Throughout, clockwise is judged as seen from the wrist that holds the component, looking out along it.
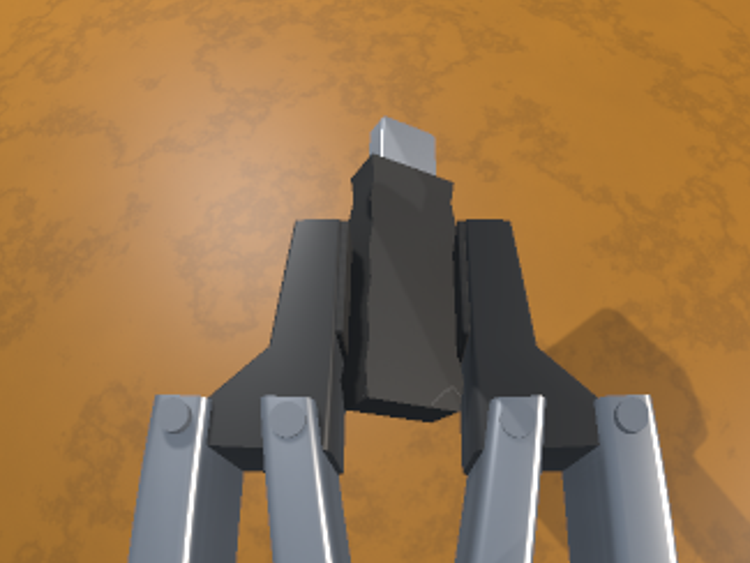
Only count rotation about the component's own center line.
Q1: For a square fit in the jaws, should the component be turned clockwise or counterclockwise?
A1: counterclockwise
